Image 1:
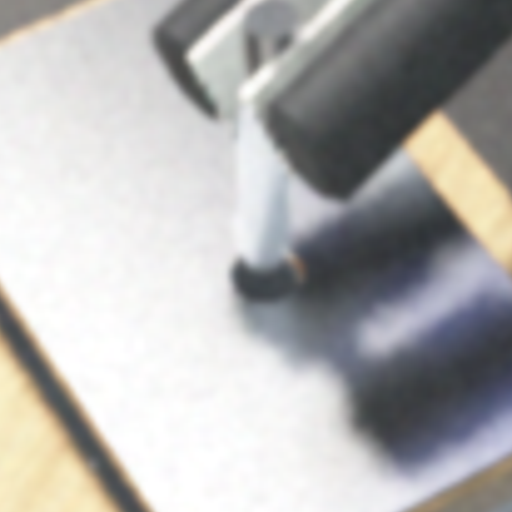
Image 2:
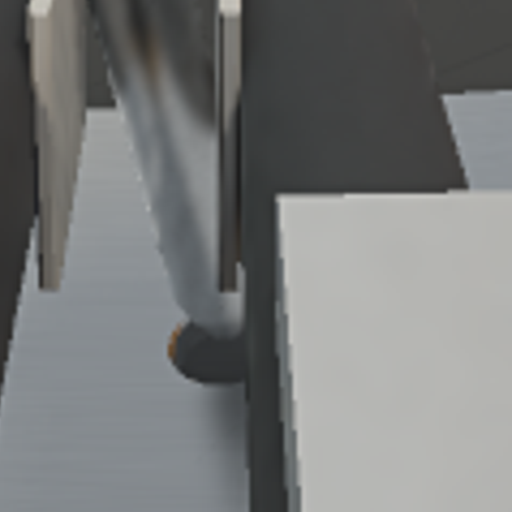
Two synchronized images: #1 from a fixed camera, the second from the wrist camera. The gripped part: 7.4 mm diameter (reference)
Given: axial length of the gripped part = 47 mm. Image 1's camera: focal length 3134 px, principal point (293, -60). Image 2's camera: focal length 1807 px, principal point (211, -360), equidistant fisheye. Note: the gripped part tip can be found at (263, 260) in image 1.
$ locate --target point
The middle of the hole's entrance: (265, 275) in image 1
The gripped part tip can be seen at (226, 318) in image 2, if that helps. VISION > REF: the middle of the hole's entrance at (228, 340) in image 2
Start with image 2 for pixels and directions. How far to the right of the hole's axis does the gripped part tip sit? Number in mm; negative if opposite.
0.4

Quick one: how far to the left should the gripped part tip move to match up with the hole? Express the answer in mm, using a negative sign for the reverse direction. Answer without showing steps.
0.4

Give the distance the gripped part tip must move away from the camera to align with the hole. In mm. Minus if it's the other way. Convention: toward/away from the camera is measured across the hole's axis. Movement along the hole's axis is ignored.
0.2

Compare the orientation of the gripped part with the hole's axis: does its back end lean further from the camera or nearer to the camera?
Nearer
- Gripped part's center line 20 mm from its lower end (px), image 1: (266, 160)
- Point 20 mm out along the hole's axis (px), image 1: (260, 183)
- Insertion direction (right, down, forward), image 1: [0.03, 0.68, 0.73]
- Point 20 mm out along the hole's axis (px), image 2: (179, 162)
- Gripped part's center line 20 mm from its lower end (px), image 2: (181, 149)
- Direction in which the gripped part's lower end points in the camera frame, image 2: [0.17, 0.86, 0.47]
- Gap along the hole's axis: 2.8 mm
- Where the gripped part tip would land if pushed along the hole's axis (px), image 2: (232, 341)
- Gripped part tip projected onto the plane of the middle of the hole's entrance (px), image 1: (263, 272)
